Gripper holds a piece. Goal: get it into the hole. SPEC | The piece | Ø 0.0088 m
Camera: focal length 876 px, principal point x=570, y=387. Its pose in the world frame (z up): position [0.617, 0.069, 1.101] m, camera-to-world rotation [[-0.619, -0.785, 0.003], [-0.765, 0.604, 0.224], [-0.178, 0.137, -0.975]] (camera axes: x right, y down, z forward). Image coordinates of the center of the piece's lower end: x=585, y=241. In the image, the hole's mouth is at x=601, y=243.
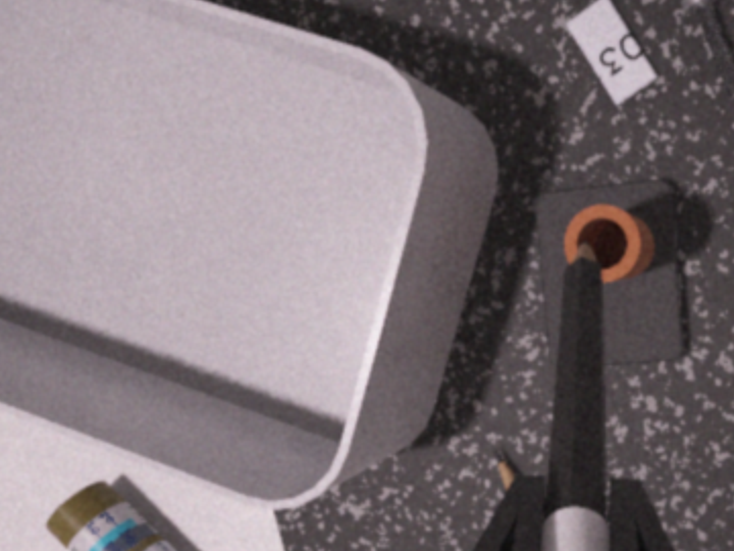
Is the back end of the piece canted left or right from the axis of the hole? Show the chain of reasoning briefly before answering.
Leading end at x=585, y=241
50 mm back along its center line: x=581, y=341
If it were straight, that would be at x=539, y=234
The difference has a component of 37.9 px right
At about 5.48 px/mm, that's 37.9 / 5.48 = 6.9 mm
Its back end leans asin(6.9 / 50) = 8° that way, so its leading end points left
So: Right

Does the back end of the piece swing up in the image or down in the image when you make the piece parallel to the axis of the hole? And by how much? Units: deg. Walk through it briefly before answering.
Leading end at x=585, y=241
50 mm back along its center line: x=581, y=341
If it were straight, that would be at x=539, y=234
The difference has a component of 107.8 px down in the image
At about 5.62 px/mm, that's 107.8 / 5.62 = 19.2 mm
Its back end leans asin(19.2 / 50) = 23° that way, so its leading end points up in the image
So: 23° up

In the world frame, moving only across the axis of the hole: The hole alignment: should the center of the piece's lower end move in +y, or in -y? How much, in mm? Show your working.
Move right ≈ -2.2 mm, along [-0.63, -0.78, 0.00]
Move down in the image ≈ -0.5 mm, along [-0.78, 0.63, 0.00]
y: -2.2 × -0.78 + -0.5 × 0.63 = 1.4 mm
So: 1.4 mm +y

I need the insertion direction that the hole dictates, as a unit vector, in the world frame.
[0.00, 0.00, -1.00]

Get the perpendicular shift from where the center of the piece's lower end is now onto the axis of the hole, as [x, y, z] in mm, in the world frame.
[1.8, 1.4, 0.0]

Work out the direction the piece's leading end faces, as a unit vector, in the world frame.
[0.39, -0.13, -0.91]
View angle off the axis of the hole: 8°
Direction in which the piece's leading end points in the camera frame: [0.03, -0.51, 0.86]
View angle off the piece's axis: 21°

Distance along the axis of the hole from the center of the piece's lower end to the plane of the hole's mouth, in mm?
Unclear when looking along the axis: roughly 25 to 51 mm. A side view would help.
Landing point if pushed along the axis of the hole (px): x=609, y=245
